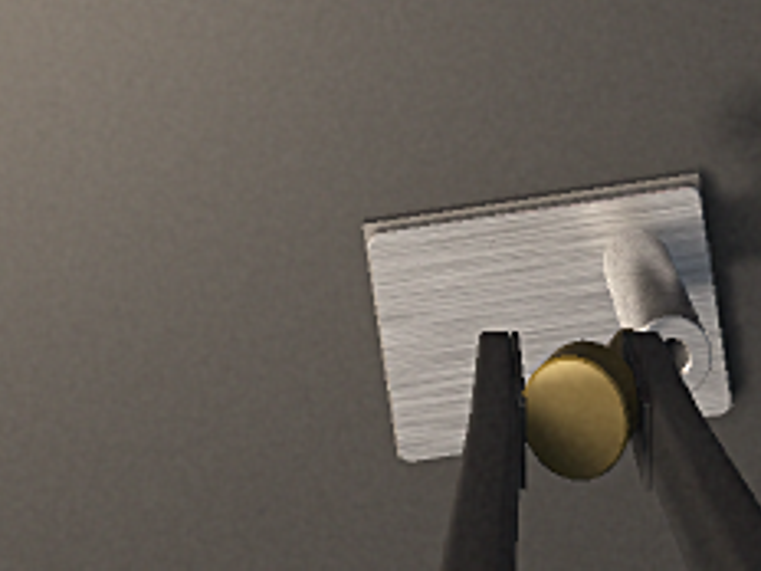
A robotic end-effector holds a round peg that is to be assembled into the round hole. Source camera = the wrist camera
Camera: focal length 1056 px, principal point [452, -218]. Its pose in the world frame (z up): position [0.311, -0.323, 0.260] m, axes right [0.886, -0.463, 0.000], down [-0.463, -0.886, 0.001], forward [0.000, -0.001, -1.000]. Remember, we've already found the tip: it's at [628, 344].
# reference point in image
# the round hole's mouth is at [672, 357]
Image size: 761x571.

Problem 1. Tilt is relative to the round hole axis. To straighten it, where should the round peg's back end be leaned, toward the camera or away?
It should be leaned away from the camera.

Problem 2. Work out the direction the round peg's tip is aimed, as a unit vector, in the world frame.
[0.14, -0.39, -0.91]

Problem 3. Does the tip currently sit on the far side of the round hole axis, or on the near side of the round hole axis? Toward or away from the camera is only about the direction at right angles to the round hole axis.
Near side

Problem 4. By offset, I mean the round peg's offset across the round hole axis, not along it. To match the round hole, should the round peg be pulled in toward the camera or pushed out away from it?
Pushed out

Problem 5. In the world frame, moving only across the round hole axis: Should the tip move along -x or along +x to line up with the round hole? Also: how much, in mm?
5.9 mm +x

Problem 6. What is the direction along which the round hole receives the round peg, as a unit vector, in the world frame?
[0.00, 0.00, -1.00]

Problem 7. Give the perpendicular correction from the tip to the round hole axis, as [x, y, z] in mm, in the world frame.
[5.9, -10.7, 0.0]

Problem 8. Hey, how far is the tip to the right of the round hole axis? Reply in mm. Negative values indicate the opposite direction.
-7.4

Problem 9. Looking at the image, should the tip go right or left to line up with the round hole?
Right

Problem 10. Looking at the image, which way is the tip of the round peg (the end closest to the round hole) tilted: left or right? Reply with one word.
right

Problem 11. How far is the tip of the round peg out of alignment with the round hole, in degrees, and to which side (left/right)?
11 degrees, right

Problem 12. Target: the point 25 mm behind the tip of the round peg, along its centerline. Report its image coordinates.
[605, 375]

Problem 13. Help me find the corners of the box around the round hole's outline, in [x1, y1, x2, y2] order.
[655, 339, 690, 374]

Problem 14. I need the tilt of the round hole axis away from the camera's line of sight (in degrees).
30

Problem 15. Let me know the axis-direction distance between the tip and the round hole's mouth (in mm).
7.8

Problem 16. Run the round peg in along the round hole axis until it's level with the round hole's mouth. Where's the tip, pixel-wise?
[621, 323]
